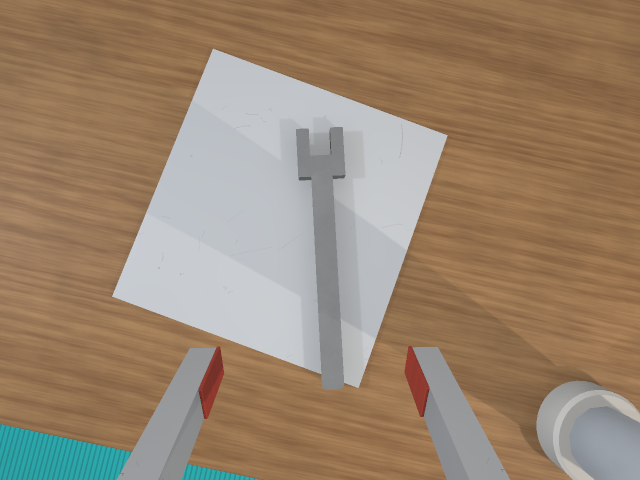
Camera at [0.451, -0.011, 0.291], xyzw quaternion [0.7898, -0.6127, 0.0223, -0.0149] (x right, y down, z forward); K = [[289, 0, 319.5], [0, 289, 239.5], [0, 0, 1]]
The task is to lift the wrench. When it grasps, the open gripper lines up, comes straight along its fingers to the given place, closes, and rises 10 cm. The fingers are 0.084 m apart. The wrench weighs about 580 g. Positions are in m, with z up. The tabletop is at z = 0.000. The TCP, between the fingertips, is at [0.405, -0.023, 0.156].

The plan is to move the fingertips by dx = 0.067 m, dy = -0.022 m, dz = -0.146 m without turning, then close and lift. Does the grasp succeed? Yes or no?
Yes
